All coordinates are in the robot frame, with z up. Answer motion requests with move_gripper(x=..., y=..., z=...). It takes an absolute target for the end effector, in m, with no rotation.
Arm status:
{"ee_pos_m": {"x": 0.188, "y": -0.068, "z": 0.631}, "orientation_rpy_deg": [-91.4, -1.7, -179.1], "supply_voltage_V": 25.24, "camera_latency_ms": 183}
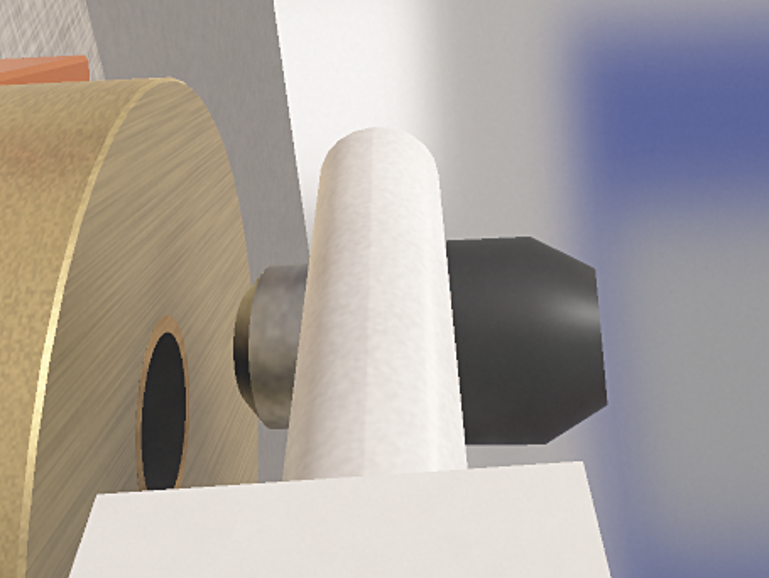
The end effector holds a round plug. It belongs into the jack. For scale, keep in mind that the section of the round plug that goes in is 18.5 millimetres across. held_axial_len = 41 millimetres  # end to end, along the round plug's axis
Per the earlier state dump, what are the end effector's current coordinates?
{"x": 0.188, "y": -0.068, "z": 0.631}
